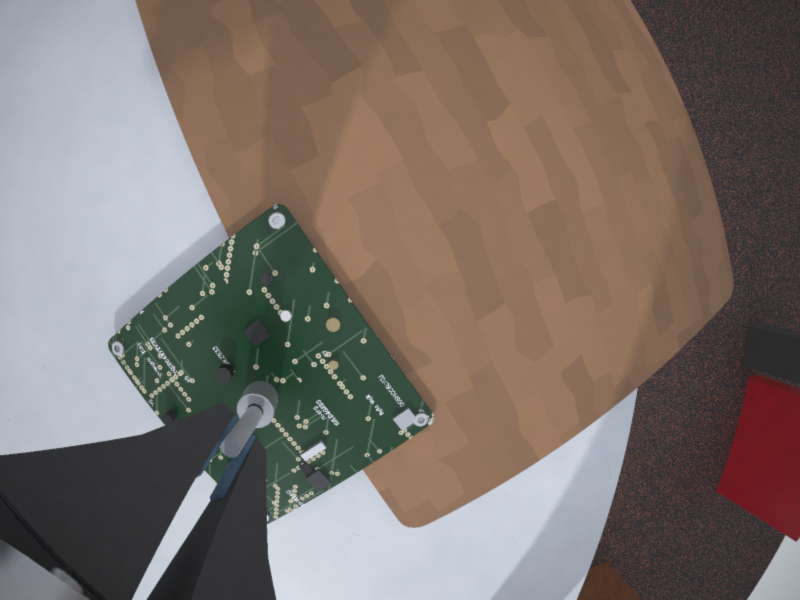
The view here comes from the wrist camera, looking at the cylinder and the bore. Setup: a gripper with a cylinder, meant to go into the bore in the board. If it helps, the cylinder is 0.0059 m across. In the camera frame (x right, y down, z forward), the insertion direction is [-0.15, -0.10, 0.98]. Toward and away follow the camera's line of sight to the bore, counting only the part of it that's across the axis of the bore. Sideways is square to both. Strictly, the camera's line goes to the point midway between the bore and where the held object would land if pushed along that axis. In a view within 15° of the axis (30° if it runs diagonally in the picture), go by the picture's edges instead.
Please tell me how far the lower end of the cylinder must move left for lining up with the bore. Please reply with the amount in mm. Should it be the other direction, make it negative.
0.1
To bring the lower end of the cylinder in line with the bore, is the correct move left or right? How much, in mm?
Left, 0.1 mm
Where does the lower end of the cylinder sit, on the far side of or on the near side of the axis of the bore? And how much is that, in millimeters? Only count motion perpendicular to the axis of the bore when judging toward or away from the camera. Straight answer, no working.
0.0 mm
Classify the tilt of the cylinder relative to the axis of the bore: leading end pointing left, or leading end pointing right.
Right
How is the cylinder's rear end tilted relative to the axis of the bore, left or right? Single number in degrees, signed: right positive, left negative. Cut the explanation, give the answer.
-5
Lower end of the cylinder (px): x=254, y=413
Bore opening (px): x=254, y=411
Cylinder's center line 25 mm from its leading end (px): x=233, y=444
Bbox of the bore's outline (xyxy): [246, 403, 263, 419]
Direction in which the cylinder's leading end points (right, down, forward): [-0.08, -0.04, 1.00]
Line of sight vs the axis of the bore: 27 degrees
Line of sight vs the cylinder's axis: 26 degrees
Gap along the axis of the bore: 1.7 mm
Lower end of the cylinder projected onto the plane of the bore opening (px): x=255, y=411
